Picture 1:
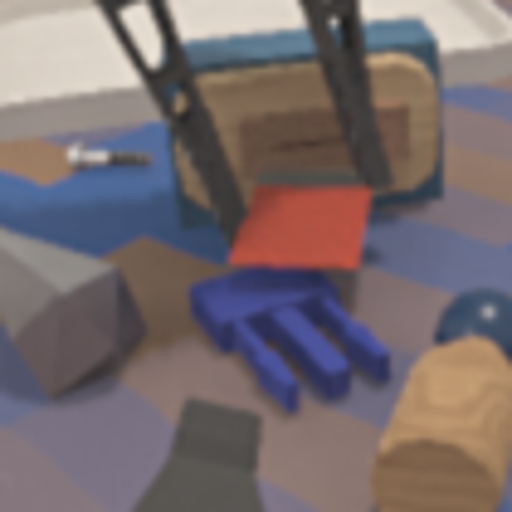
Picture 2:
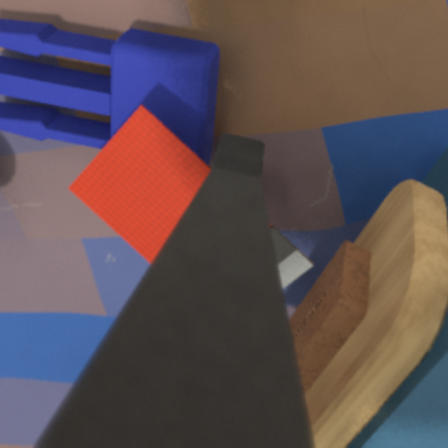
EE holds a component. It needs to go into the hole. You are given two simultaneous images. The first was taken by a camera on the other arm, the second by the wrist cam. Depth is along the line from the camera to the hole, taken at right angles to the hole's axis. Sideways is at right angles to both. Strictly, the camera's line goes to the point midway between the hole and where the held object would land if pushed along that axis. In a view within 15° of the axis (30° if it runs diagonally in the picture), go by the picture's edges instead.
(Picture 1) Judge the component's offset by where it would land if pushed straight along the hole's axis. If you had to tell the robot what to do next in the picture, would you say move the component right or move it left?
I'd say move it right.
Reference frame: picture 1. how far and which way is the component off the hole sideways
3.5 mm left
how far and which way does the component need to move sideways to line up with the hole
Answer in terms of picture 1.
3.5 mm right
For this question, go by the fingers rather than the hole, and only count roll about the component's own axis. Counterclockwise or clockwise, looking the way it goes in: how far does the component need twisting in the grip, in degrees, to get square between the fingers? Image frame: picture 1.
counterclockwise, 12.9 degrees
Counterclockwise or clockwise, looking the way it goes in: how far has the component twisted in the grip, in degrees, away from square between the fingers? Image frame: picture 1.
clockwise, 12.9 degrees
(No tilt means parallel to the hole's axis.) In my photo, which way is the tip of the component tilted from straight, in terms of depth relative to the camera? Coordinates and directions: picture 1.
Toward the camera
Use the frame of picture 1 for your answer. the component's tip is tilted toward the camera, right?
yes
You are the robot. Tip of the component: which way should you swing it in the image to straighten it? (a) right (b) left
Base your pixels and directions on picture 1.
b
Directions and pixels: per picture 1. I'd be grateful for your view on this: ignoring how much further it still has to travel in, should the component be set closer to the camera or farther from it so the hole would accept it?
closer
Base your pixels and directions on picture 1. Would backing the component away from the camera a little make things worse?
Yes
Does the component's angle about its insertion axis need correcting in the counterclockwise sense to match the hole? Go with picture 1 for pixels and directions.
Yes.
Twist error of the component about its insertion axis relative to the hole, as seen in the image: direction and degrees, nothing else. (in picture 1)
clockwise 1.5°
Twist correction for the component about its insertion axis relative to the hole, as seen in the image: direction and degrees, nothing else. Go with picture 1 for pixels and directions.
counterclockwise 1.5°
